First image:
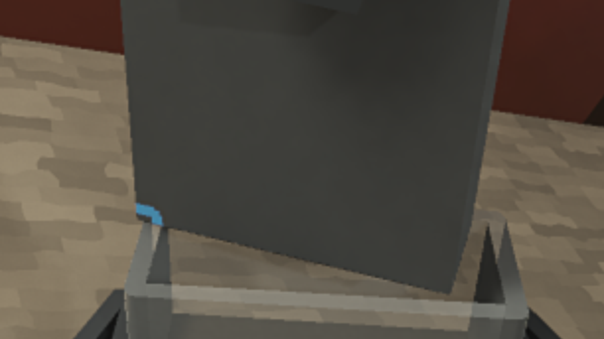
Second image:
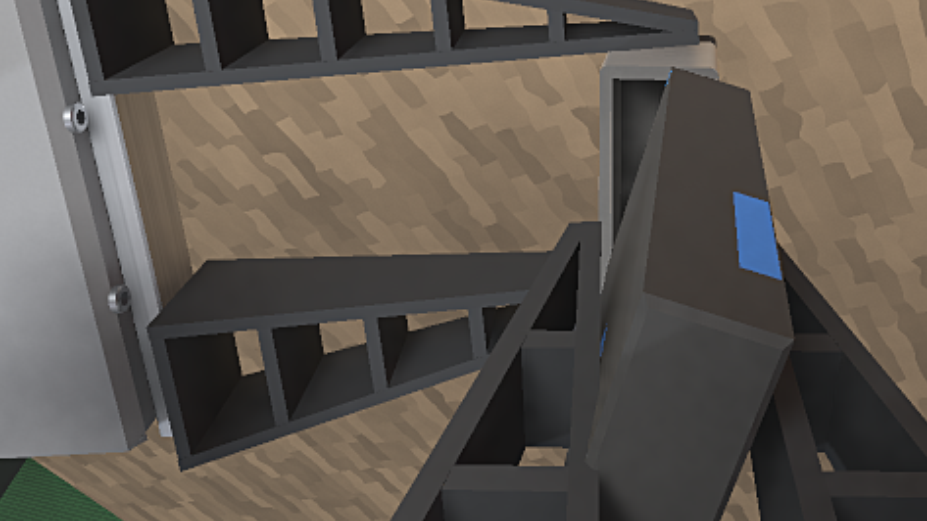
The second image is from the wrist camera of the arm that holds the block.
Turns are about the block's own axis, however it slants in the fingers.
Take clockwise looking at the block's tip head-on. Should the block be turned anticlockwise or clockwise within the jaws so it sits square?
Clockwise
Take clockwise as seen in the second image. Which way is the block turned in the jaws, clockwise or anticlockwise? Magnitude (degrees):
15.7° clockwise
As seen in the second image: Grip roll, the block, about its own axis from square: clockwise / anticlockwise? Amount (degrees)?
15.7° clockwise
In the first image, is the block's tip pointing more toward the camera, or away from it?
Away
